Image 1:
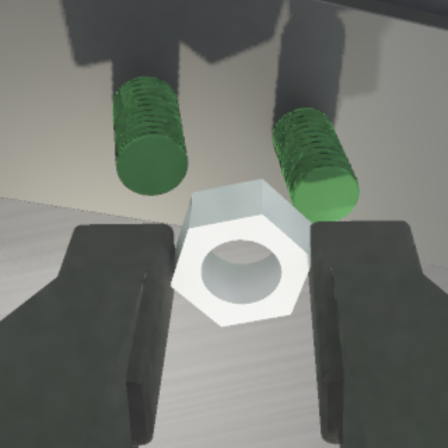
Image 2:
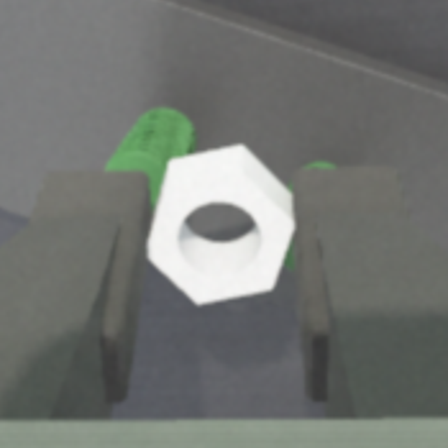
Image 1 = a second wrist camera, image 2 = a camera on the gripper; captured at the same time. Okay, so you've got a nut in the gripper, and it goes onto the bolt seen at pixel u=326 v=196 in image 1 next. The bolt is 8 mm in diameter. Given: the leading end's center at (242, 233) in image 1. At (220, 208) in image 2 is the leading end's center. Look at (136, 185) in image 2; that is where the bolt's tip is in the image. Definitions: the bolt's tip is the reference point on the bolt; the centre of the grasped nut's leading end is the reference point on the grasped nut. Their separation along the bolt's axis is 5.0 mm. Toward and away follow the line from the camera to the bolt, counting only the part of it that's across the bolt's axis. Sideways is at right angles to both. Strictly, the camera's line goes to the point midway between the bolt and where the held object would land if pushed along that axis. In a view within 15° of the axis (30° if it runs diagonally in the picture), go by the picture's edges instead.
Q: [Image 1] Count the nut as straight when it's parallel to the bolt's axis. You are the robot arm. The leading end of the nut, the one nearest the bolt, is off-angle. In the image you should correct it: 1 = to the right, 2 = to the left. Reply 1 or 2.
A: 2
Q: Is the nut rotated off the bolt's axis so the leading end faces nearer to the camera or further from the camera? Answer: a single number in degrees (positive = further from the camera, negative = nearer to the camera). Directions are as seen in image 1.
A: 3
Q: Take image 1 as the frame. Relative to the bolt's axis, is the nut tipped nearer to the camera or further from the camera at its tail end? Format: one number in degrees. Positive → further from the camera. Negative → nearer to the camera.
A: -3
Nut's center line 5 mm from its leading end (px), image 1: (241, 261)
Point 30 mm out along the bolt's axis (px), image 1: (400, 388)
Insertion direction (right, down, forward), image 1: [-0.14, -0.52, 0.85]
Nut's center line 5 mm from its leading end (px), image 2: (219, 230)
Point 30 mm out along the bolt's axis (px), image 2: (44, 335)
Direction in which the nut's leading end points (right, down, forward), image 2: [0.02, -0.34, 0.94]
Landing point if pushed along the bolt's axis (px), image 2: (229, 188)
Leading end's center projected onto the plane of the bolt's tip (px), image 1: (236, 207)
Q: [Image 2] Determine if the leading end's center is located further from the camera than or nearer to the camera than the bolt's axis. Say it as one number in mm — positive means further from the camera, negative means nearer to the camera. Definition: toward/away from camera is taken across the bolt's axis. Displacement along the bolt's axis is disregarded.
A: -4.7
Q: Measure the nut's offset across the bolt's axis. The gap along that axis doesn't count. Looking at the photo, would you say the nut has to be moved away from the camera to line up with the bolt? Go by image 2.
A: Yes
